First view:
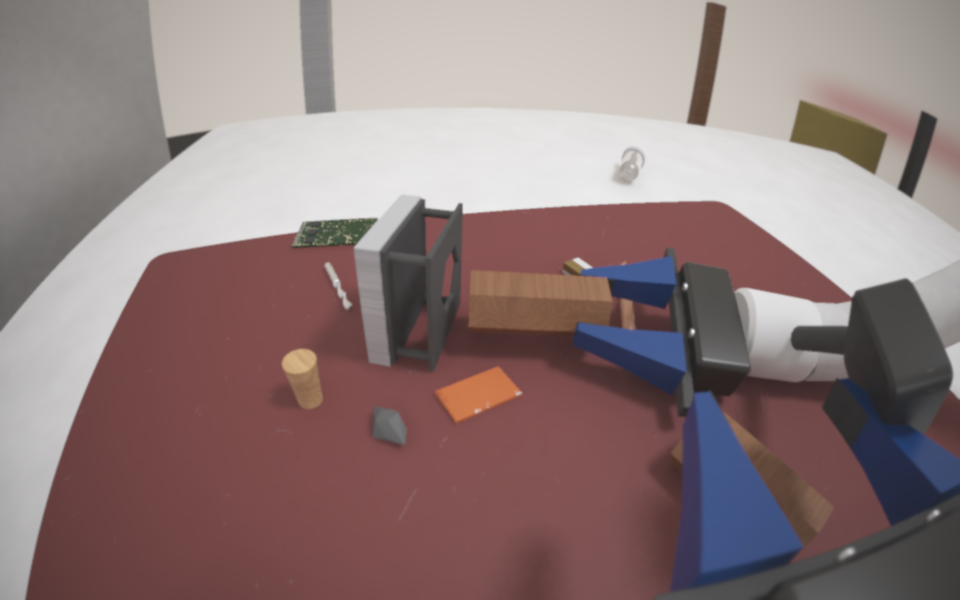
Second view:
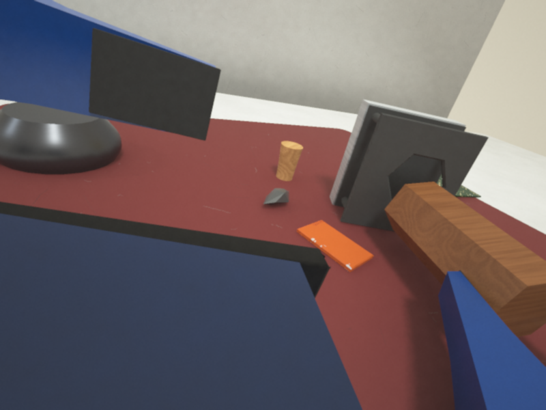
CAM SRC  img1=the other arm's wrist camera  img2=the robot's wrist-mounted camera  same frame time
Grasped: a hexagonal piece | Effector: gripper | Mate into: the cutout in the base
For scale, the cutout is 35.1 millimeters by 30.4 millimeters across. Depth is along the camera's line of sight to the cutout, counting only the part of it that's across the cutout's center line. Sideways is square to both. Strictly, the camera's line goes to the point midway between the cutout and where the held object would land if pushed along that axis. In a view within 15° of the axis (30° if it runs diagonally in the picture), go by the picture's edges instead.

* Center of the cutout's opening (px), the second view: (416,182)
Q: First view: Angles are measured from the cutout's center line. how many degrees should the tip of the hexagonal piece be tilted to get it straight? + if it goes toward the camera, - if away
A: -9°
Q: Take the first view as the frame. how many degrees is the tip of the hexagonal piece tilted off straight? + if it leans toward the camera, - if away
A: +9°
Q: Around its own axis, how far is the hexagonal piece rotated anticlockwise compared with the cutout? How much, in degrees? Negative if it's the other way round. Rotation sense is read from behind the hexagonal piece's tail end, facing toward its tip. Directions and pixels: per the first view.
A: +12
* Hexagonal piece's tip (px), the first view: (469,301)
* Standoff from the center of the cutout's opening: 12 mm
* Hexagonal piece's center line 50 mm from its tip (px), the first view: (561,306)
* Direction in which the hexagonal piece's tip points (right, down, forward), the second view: [-0.18, -0.52, 0.84]
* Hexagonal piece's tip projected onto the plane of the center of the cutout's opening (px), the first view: (449,298)
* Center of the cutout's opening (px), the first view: (450,279)
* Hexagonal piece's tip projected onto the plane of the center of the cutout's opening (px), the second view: (404,197)
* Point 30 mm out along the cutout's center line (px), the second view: (442,207)
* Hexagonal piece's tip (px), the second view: (412,206)
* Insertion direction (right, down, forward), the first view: [-0.98, -0.15, 0.13]
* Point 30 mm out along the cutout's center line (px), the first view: (506,287)
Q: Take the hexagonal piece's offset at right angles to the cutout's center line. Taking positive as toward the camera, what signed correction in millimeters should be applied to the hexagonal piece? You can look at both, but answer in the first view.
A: +4 mm
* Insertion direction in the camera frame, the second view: [0.00, -0.49, 0.87]
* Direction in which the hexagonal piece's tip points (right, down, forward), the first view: [-1.00, -0.05, -0.02]
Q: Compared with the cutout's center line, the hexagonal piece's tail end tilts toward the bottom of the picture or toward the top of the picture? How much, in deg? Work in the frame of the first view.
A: Up, 6 deg
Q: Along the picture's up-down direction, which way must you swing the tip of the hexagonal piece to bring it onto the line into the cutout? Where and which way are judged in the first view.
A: Upward
